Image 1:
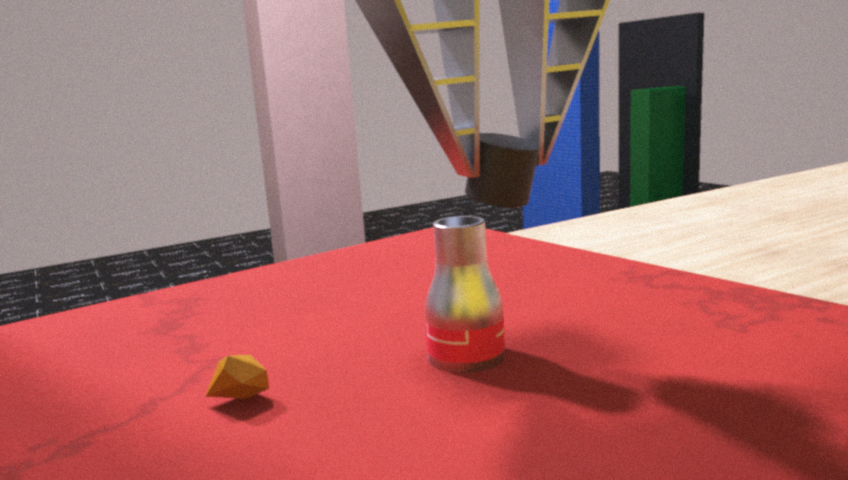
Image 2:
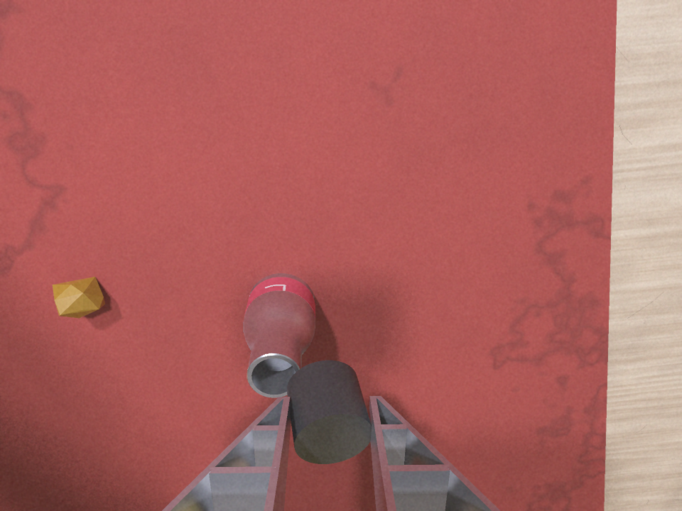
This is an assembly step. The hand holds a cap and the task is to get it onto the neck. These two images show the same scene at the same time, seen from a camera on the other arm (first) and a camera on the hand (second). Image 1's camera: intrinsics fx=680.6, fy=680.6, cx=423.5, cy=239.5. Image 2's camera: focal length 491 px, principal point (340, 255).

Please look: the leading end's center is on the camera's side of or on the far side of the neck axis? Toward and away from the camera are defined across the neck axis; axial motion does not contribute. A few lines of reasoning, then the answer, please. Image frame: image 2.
Image 2: leading end at (322, 385), neck at (274, 376)
Image 1: leading end at (496, 197), neck at (459, 221)
Let g be the gap along the axis, d the offset away from image 2's camera, and s the offset to the right in image 2
s ≈ 16.9 mm
In image 2 it looks 1.5 mm out along the axis: 0.6 g + 0.79 d - 0.06 s = 1.5
In image 1 it looks 8.4 mm out along the axis: 0.98 g - 0.19 d + 0.09 s = 8.4
Solving: g = 6.7 mm, d = -1.9 mm
Final answer: Camera's side

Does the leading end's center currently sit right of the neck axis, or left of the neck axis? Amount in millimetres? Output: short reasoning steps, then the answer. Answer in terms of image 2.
Leading end at (322, 385), neck at (274, 376)
Gap along the axis ≈ 6.7 mm
Pushed straight on, it lands at (321, 373)
Its miss has a component of 47.7 px right
Scale that way ≈ 2.82 px/mm
Offset = 47.7 / 2.82 = 16.9 mm
Final answer: 16.9 mm right

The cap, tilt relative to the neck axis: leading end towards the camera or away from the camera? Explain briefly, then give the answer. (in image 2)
Leading end at (322, 385)
20 mm back along its center line: (332, 434)
If it were straight, that would be at (323, 426)
The difference has a component of 9.5 px away from the camera
At about 2.53 px/mm, that's 9.5 / 2.53 = 3.8 mm
Its back end leans asin(3.8 / 20) = 11° that way, so its leading end points towards the camera
Final answer: Towards

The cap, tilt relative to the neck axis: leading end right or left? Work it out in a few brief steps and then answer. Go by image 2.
Leading end at (322, 385)
20 mm back along its center line: (332, 434)
If it were straight, that would be at (323, 426)
The difference has a component of 9.6 px right
At about 3.24 px/mm, that's 9.6 / 3.24 = 3.0 mm
Its back end leans asin(3.0 / 20) = 9° that way, so its leading end points left
Final answer: Left

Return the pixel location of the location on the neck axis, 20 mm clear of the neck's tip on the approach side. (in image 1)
(456, 168)

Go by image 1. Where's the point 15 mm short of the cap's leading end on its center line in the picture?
(503, 159)

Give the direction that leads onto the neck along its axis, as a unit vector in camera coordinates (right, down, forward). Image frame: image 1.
[0.07, 0.97, 0.24]

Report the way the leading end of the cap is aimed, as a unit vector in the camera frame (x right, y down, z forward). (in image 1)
[-0.14, 0.93, 0.35]

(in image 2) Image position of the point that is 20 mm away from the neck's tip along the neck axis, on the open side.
(269, 415)

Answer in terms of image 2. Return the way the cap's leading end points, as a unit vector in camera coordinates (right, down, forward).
[-0.19, -0.56, 0.81]

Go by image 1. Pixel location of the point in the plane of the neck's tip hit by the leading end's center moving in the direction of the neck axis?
(497, 214)

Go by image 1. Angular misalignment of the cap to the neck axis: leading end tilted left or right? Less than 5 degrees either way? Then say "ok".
Left
